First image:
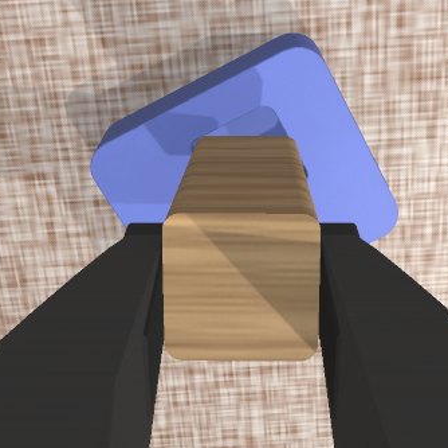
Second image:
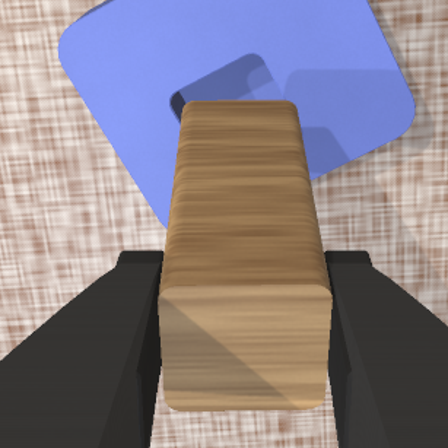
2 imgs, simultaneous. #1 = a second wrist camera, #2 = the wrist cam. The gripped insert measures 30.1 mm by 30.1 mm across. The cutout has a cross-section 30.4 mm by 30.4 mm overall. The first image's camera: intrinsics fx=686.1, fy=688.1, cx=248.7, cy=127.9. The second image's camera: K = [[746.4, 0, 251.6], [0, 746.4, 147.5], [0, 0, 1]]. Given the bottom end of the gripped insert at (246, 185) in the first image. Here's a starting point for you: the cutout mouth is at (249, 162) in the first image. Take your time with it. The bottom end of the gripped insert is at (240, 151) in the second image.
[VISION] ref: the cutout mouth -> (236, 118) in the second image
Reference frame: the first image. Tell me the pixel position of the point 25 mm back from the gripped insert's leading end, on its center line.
(244, 210)

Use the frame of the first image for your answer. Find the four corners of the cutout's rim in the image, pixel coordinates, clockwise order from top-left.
(186, 145), (269, 103), (310, 179), (231, 218)

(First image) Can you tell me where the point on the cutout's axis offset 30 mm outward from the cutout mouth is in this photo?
(250, 202)

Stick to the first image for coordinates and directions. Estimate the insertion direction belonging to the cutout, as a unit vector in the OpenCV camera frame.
[-0.01, -0.34, 0.94]

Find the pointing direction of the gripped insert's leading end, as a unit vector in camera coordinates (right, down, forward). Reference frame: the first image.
[0.01, -0.18, 0.98]

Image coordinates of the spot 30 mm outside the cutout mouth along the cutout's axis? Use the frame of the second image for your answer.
(235, 153)

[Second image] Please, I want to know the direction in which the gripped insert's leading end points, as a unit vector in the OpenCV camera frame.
[-0.03, -0.48, 0.88]

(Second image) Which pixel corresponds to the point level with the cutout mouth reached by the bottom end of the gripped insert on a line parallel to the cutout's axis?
(240, 125)

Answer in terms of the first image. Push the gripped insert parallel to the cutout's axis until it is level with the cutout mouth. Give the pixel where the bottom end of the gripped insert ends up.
(245, 156)

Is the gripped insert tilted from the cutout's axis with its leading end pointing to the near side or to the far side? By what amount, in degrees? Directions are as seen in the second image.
near side, 8.9°

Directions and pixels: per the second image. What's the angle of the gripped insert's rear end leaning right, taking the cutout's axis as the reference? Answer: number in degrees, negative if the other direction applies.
1.3

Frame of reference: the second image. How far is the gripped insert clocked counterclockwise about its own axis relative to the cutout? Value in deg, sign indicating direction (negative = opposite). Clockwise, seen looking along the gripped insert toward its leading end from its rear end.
-28.3

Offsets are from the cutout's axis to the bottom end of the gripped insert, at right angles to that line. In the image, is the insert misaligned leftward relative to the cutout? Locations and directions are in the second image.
No

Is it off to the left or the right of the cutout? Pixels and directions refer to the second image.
right

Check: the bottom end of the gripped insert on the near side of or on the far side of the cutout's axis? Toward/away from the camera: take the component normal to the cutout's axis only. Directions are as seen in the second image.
far side

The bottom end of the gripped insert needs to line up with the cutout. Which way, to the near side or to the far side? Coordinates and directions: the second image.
near side
